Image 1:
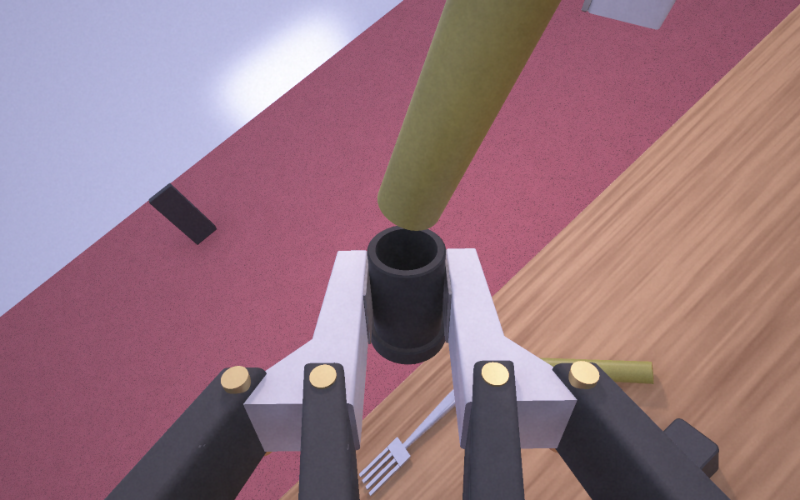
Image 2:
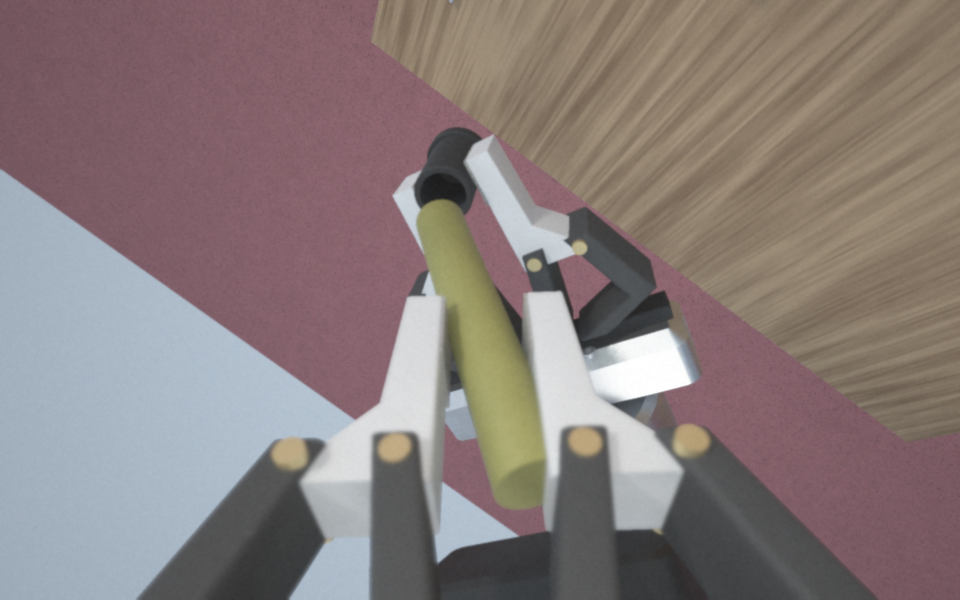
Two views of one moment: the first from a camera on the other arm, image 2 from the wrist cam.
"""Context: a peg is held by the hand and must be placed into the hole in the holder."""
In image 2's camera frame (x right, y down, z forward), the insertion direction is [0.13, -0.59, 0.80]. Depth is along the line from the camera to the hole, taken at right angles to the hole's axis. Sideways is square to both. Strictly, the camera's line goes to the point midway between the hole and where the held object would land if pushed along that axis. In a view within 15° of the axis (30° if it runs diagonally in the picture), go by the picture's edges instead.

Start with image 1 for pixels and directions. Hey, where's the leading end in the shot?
(409, 204)
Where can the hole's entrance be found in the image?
(406, 248)
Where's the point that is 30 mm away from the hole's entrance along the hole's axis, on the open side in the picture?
(404, 123)
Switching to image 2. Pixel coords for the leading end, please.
(439, 221)
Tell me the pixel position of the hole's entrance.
(443, 195)
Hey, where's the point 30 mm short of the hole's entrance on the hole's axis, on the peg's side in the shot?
(420, 246)
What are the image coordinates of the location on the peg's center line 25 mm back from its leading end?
(458, 273)
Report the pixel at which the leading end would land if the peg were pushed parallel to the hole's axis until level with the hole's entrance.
(448, 199)
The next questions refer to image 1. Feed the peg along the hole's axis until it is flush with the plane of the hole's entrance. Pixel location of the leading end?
(410, 254)
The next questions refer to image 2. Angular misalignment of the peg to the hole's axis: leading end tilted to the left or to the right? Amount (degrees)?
20.3° left
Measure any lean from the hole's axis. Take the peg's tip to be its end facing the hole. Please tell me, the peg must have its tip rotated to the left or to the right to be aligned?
To the right.
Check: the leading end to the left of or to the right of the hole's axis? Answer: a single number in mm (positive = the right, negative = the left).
2.0
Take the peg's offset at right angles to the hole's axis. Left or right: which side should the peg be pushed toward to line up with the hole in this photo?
left
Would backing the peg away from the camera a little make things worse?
Yes
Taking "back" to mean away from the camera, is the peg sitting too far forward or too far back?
too far back
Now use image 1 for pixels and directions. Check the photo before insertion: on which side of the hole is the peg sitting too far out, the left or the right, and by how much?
The right, 0.8 mm
